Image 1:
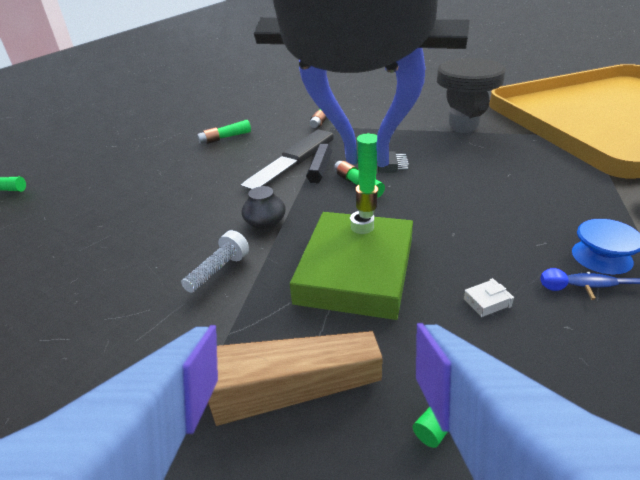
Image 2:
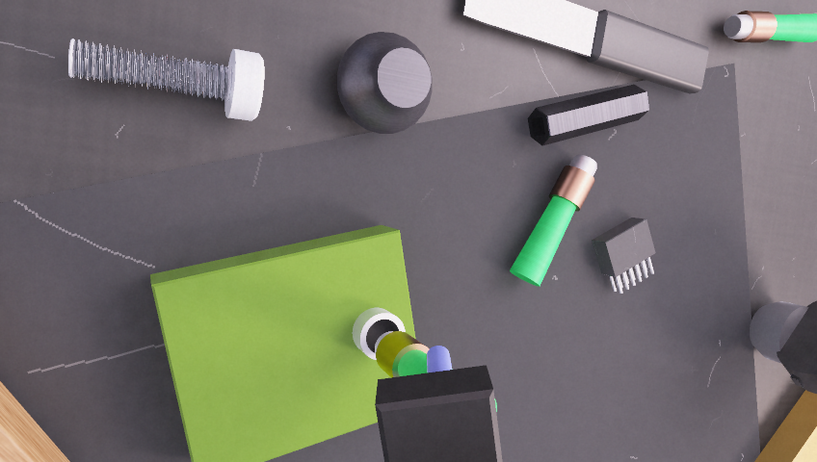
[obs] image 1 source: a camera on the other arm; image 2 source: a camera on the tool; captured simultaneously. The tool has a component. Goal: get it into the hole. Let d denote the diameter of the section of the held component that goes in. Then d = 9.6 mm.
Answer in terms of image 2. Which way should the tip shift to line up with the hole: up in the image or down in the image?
Up

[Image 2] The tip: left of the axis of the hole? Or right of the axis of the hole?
Right

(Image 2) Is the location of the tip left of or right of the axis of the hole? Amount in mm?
0.7 mm right

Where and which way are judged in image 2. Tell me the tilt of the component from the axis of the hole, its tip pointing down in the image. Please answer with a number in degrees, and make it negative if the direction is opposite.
-1
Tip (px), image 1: (366, 214)
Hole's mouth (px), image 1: (362, 217)
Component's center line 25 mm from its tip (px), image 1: (367, 179)
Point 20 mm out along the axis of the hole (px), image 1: (362, 189)
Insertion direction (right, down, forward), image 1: [0.06, 0.80, 0.60]
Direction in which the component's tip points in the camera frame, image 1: [0.04, 0.79, 0.61]
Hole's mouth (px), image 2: (383, 336)
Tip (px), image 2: (388, 345)
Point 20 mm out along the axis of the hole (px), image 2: (410, 356)
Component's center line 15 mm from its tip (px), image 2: (408, 362)
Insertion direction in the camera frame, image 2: [-0.41, -0.11, 0.91]
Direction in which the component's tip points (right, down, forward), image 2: [-0.41, -0.13, 0.90]
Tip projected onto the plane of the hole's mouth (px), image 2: (385, 343)
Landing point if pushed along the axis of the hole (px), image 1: (366, 217)

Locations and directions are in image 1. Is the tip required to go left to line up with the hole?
Yes

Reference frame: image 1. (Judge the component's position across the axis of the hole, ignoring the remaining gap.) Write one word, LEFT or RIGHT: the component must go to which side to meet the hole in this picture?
LEFT
